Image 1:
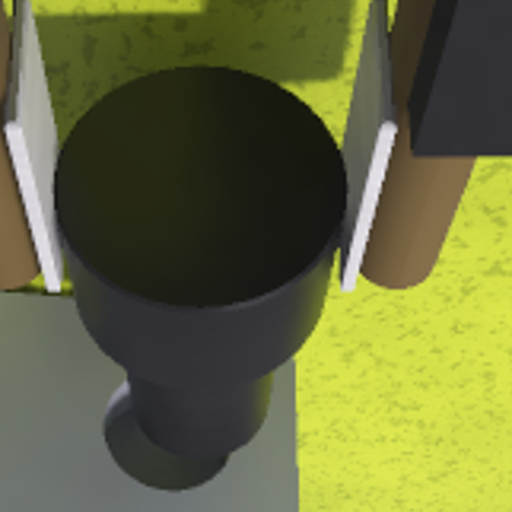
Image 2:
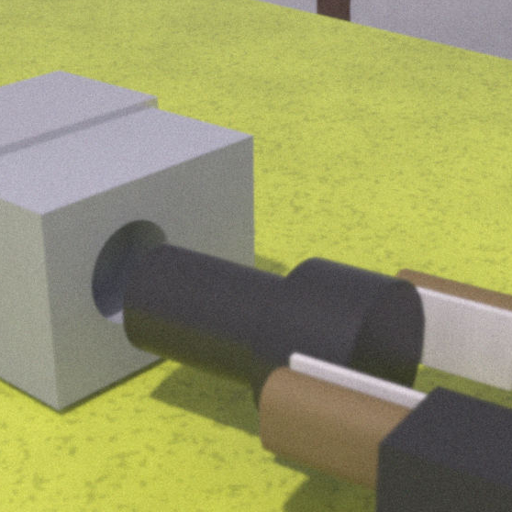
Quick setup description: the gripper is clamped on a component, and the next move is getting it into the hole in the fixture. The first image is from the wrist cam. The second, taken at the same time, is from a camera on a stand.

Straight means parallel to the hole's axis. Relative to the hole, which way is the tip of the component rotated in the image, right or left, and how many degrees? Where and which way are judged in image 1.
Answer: Right, 9 degrees
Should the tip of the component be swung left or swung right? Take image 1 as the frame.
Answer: It should be swung left.
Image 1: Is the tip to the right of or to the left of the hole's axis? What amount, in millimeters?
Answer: right, 3.3 mm
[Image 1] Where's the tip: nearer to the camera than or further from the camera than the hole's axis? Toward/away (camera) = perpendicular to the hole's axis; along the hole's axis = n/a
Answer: further
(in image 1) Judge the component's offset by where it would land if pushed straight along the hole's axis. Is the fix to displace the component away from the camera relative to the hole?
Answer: No
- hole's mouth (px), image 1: (169, 428)
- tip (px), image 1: (200, 395)
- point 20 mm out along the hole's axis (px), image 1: (185, 380)
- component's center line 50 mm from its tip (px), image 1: (200, 218)
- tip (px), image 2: (157, 297)
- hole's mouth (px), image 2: (132, 271)
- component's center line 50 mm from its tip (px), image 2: (353, 358)
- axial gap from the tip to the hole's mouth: 12.3 mm
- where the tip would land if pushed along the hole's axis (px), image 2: (120, 281)
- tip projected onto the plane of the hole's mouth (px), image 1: (189, 424)
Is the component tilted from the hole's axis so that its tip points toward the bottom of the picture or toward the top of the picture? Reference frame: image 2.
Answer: down
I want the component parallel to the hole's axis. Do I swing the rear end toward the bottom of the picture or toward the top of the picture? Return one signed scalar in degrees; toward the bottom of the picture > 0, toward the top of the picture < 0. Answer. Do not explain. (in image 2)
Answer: 5
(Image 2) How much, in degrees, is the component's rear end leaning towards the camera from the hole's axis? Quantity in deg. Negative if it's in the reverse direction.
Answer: -8
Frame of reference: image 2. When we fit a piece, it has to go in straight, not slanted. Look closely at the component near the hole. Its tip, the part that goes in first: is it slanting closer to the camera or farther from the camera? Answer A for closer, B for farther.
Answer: A
